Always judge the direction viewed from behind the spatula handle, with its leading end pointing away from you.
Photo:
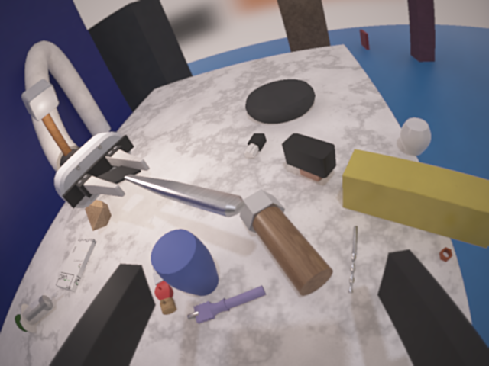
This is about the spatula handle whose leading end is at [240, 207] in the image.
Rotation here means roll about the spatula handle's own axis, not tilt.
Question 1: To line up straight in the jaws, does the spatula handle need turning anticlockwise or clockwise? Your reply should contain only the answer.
clockwise
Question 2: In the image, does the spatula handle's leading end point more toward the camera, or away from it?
toward
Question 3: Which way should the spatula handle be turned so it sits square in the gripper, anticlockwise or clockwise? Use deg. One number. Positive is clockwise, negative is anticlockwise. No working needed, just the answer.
19
